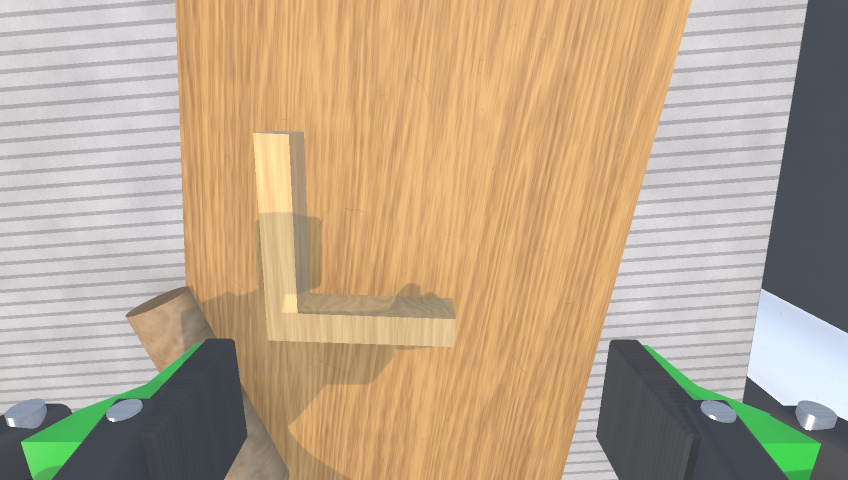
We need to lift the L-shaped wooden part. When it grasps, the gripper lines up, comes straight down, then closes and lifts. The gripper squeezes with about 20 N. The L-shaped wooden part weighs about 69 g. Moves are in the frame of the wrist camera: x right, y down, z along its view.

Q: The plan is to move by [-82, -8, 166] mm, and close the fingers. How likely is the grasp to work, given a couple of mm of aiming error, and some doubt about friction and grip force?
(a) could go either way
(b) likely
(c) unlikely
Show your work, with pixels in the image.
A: Open fingertips: [223, 280] and [352, 281]
Their height above the table: 16 mm
Way in: clear.
The fingers overlap it by 14 mm from their tips.
Width at the pads: 18 mm
Once gripped, the pads press on it head-on.
Weight: about 69 g
Center of mass: [327, 274], 25 mm horizontally from the middle of where it's gripped
The pads can hold that.
Answer: b

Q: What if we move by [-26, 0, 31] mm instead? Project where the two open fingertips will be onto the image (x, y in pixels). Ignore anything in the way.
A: [199, 351] and [467, 352]

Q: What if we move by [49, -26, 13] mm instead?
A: [464, 265] and [779, 266]

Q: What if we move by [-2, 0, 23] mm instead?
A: [272, 360] and [559, 361]

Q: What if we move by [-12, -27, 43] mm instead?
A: [261, 257] and [507, 258]
